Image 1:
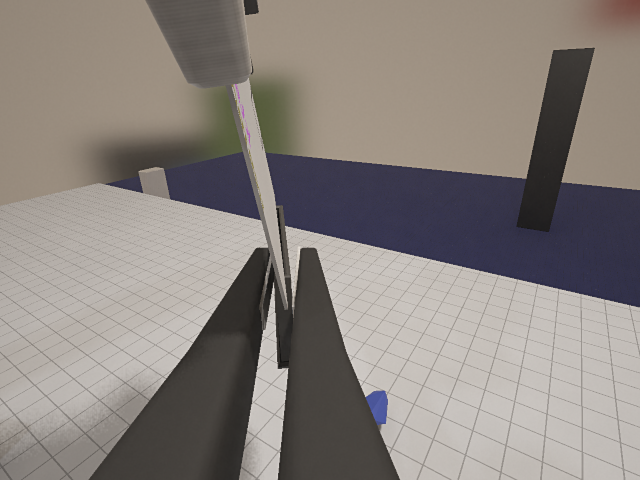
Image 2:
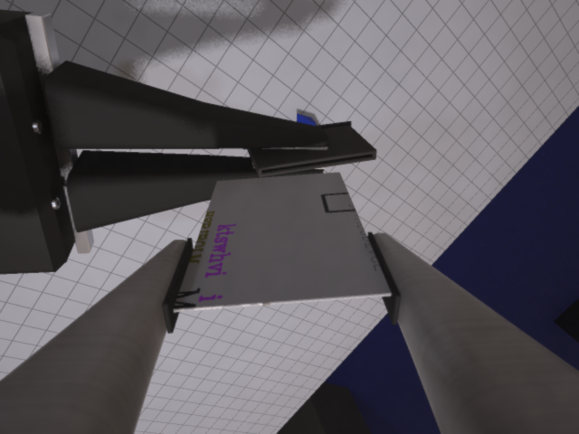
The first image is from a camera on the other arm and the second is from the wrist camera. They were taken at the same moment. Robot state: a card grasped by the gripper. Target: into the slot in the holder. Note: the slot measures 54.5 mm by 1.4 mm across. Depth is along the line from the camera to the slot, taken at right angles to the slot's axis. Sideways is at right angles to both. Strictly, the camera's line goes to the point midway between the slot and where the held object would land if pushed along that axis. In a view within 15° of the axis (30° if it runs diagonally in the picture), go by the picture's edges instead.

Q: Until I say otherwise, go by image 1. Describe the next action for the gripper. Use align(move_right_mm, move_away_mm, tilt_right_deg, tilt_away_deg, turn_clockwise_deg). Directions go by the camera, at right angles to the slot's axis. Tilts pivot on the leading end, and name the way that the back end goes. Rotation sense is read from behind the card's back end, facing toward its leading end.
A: align(0.4, 21.5, 7, 12, 1)

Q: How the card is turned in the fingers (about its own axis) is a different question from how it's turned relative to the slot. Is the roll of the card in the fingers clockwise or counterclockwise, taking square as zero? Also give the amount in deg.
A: Counterclockwise, 3 deg

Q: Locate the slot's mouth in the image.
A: [279, 234]

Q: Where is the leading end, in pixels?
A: [278, 242]

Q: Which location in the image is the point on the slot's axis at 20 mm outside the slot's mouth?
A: [275, 183]

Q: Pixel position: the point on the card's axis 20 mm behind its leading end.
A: [266, 189]

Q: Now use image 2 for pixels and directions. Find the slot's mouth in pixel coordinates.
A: [319, 163]

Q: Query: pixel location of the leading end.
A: [278, 177]

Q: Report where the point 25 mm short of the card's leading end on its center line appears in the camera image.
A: [279, 200]

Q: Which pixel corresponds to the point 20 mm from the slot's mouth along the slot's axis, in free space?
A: [334, 183]

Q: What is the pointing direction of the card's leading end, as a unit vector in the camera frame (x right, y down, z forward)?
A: [-0.04, -0.44, 0.90]

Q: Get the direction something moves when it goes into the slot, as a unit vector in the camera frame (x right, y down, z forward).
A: [-0.26, -0.52, 0.81]

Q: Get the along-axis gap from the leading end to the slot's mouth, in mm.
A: 8 mm

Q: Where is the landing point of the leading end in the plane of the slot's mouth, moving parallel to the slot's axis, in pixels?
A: [274, 169]

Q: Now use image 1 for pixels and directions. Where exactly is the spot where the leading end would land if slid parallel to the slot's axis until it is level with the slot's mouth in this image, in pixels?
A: [280, 264]
